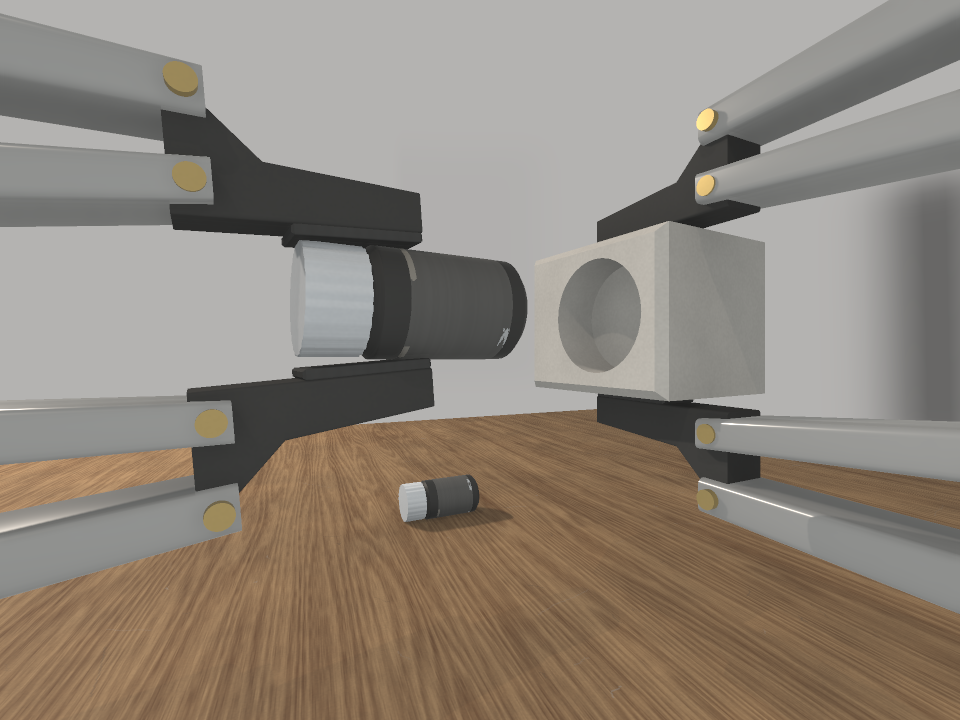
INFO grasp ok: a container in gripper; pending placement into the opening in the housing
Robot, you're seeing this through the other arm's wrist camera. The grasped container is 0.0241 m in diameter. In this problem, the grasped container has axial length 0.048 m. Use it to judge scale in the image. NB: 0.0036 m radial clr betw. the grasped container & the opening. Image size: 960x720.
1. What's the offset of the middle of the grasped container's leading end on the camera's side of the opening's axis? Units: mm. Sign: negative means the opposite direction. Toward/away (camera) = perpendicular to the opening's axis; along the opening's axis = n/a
-3.2

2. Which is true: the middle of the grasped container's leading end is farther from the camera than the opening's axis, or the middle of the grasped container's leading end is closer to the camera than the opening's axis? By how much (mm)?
farther, 3.2 mm
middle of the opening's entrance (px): [594, 316]
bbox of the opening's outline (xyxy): [558, 258, 640, 372]
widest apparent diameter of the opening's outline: 115 px
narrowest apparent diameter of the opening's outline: 82 px
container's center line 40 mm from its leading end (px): [340, 301]
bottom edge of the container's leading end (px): [501, 350]
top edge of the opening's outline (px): [599, 258]
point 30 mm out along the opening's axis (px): [502, 310]
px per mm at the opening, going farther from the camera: 2.6
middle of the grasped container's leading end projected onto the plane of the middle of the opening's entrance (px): [586, 315]
